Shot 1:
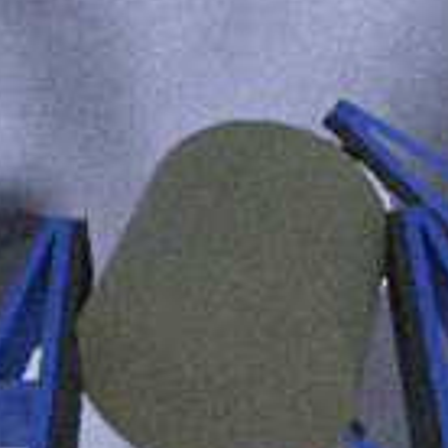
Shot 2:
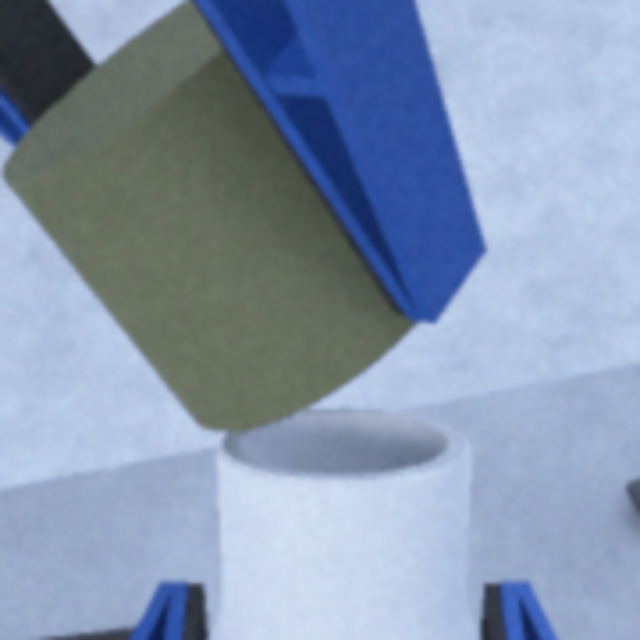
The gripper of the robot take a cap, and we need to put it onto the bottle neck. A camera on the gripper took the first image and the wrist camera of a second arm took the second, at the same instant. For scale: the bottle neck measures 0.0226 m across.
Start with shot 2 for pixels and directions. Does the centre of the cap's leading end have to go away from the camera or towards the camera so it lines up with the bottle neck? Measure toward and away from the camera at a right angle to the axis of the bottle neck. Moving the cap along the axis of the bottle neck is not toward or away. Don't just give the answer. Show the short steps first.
Leading end at (321, 325), bottle neck at (344, 441)
Gap along the axis ≈ 9.2 mm
Pushed straight on, it lands at (321, 426)
Its miss has a component of 14.9 px away from the camera
Scale that way ≈ 3.22 px/mm
Offset = 14.9 / 3.22 = 4.6 mm
Final answer: Towards
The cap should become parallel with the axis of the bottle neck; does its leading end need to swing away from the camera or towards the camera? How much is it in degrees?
Towards, 13°
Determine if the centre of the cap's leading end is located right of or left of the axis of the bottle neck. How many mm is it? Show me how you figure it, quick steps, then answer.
Leading end at (321, 325), bottle neck at (344, 441)
Gap along the axis ≈ 9.2 mm
Pushed straight on, it lands at (321, 426)
Its miss has a component of 22.3 px left
Scale that way ≈ 11.08 px/mm
Offset = 22.3 / 11.08 = 2.0 mm
Final answer: Left, 2.0 mm
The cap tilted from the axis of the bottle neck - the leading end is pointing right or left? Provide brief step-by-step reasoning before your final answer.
Leading end at (321, 325)
20 mm back along its center line: (188, 132)
If it were straight, that would be at (319, 82)
The difference has a component of 130.2 px left
At about 12.2 px/mm, that's 130.2 / 12.2 = 10.7 mm
Its rear end leans asin(10.7 / 20) = 32° that way, so its leading end points right
Final answer: Right
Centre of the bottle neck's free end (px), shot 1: (303, 239)
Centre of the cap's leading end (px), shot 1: (265, 228)
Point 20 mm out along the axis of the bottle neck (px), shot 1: (313, 247)
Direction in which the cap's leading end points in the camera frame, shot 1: [0.22, -0.58, 0.79]
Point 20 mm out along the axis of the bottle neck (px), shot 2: (344, 207)
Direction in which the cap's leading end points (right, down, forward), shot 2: [0.53, 0.66, 0.54]
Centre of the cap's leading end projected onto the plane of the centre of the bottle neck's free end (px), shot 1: (263, 226)
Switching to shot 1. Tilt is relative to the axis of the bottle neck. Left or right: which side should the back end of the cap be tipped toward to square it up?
Right
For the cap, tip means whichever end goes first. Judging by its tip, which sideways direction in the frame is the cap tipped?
Right
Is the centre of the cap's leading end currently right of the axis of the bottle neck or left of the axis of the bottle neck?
Left
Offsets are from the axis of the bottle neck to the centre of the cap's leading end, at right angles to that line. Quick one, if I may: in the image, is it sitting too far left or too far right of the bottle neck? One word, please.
left
